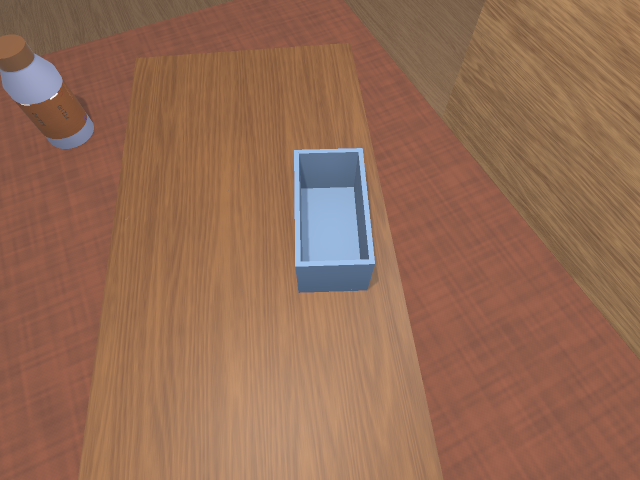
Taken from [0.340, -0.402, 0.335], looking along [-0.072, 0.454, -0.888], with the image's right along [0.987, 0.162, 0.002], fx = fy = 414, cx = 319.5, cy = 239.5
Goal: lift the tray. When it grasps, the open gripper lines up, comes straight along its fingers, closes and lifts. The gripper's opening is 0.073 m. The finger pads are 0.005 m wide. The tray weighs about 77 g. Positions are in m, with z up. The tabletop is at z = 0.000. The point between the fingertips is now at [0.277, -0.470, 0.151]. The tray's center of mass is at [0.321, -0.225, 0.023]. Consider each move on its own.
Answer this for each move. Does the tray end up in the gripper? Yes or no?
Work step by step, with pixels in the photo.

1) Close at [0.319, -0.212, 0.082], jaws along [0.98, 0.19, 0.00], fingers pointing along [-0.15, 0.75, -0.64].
Open fingertips: [283, 170] and [380, 168]
Their height above the table: 0.082 m
Way in: clear.
Between the pads: nothing. They close 0.033 m to the side of it.
Answer: No

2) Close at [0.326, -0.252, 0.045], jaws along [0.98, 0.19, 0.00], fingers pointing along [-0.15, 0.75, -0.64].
Open fingertips: [285, 240] and [378, 238]
Their height above the table: 0.045 m
Way in: clear.
The fingers overlap it by 0.018 m from their tips.
Width at the pads: 0.058 m
Once gripped, the pads press on it head-on.
Weight: about 77 g
Center of mass: [330, 222]
The pads can hold that.
Answer: Yes

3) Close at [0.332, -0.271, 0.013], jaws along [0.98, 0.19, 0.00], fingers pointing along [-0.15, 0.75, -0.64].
Open fingertips: [291, 279] and [378, 277]
Their height above the table: 0.013 m
Way in: clear.
The fingers overlap it by 0.011 m from their tips.
Width at the pads: 0.058 m
Once gripped, the pads press on it head-on.
Weight: about 77 g
Center of mass: [330, 222]
The pads can hold that.
Answer: Yes
